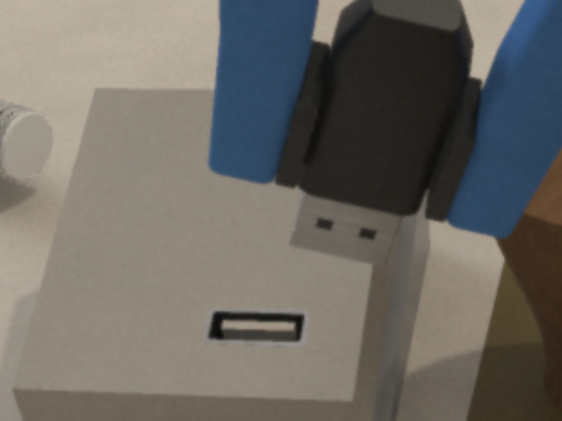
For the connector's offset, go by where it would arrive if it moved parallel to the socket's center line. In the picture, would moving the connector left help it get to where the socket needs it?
Yes
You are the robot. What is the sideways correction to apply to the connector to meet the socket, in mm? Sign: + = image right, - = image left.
-12.0 mm
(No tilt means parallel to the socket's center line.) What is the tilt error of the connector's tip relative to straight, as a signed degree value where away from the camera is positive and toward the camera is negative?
+7°
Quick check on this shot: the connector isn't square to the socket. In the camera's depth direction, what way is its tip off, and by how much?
Away from the camera, 7°
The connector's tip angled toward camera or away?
away
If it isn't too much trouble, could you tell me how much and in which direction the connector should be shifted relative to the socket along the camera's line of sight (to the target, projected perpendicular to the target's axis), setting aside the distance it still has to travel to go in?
6.8 mm away from the camera
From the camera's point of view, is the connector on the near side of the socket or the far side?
The near side.
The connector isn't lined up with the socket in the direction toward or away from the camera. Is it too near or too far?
Too near
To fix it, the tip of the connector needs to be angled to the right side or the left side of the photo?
It needs to be angled to the right side.
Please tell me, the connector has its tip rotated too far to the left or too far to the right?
Too far to the left.
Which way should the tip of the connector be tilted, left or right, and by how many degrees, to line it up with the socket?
Right, 16 degrees
